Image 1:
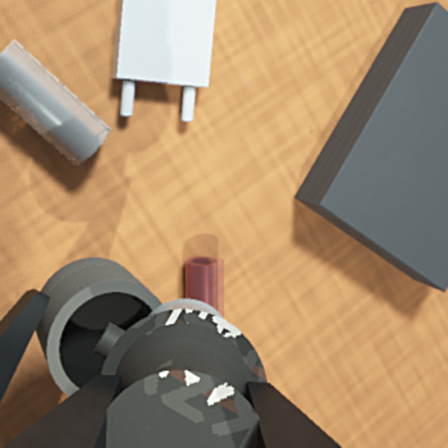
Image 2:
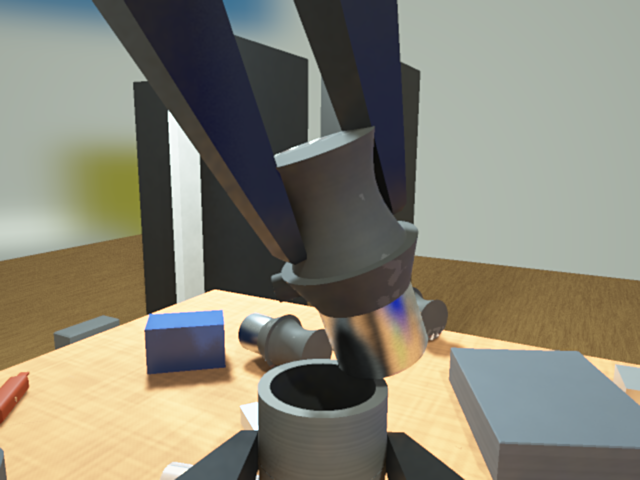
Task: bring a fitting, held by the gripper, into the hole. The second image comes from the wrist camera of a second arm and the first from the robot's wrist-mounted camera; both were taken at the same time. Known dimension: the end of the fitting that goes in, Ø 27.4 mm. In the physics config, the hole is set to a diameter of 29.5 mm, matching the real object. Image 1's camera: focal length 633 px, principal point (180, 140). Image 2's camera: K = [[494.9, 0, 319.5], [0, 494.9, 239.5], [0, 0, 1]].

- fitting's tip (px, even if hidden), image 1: (185, 345)
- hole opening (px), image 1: (111, 343)
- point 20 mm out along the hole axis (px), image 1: (130, 371)
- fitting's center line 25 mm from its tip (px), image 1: (183, 379)
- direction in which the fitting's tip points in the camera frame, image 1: [0.02, -0.01, 1.00]
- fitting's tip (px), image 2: (383, 351)
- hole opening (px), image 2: (322, 384)
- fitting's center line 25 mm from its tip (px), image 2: (357, 277)
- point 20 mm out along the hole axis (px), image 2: (323, 315)
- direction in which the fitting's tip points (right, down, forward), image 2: [0.32, 0.90, 0.29]
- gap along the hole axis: 6 mm
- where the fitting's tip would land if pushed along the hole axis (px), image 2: (382, 371)
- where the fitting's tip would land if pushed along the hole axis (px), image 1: (178, 338)
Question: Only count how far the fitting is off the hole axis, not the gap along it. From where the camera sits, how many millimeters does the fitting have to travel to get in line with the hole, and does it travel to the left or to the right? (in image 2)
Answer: 17 mm, to the left
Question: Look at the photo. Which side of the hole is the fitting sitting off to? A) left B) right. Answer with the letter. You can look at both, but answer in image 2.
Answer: B
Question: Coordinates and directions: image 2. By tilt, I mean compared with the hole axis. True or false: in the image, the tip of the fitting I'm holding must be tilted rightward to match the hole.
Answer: False
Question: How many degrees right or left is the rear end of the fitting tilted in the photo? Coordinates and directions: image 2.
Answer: 19° left.
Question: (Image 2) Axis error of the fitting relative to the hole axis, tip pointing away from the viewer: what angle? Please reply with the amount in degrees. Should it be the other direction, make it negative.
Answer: 10
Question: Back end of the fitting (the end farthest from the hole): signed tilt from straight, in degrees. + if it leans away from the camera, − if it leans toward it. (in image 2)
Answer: -10°
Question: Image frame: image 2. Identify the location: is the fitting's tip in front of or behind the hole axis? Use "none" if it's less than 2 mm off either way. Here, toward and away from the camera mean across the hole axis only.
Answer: behind
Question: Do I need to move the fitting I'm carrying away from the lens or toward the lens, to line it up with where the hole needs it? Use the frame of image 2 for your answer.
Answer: I need to move it toward the lens.
